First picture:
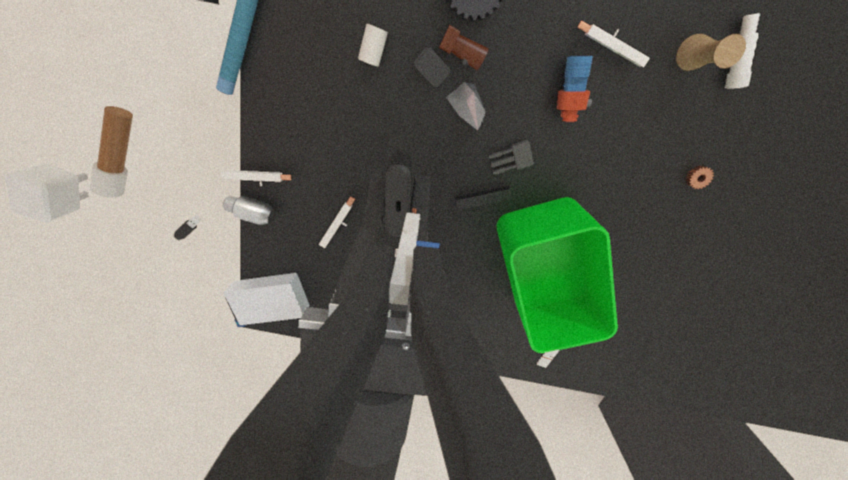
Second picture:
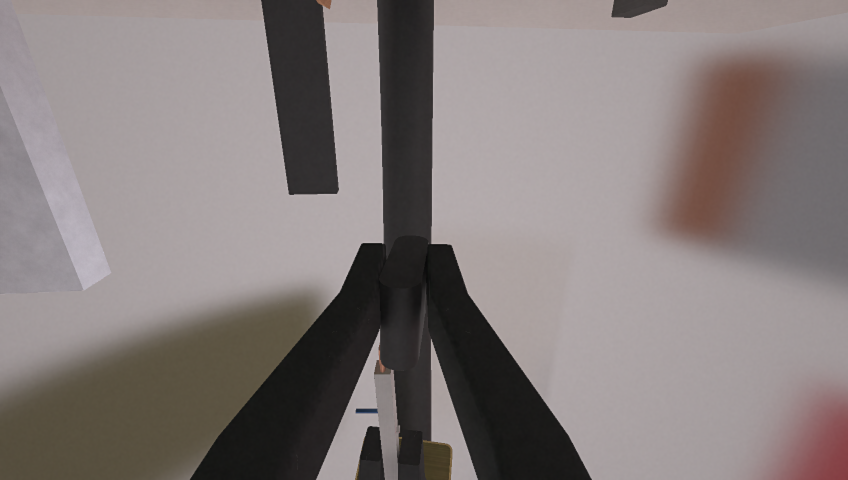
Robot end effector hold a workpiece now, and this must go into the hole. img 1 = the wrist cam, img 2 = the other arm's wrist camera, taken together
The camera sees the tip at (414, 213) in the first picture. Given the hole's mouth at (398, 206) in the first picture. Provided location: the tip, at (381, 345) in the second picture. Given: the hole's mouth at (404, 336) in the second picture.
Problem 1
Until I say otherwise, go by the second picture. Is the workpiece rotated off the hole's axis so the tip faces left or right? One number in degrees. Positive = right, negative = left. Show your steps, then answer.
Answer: Tip at (381, 345)
50 mm back along its center line: (390, 441)
If it were straight, that would be at (382, 442)
The difference has a component of 7.5 px right
At about 2.41 px/mm, that's 7.5 / 2.41 = 3.1 mm
Its back end leans asin(3.1 / 50) = 4° that way, so its tip points left
Answer: -4
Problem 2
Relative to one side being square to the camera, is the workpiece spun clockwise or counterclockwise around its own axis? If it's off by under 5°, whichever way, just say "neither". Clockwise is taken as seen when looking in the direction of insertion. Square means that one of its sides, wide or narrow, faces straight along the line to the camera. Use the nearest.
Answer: counterclockwise
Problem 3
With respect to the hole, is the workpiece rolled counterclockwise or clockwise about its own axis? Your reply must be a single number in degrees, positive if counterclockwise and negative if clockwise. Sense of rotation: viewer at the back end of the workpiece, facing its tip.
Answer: -3
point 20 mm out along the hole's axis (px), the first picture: (396, 223)
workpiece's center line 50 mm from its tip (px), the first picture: (404, 263)
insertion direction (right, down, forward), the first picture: [-0.02, -0.45, 0.89]
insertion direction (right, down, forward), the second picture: [0.04, -0.93, -0.37]
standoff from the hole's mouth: 3.8 mm
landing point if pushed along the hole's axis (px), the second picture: (381, 337)
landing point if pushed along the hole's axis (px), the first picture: (414, 210)
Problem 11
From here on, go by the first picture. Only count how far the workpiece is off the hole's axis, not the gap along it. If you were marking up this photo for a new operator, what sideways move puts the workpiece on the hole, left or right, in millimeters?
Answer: Left, 8.1 mm
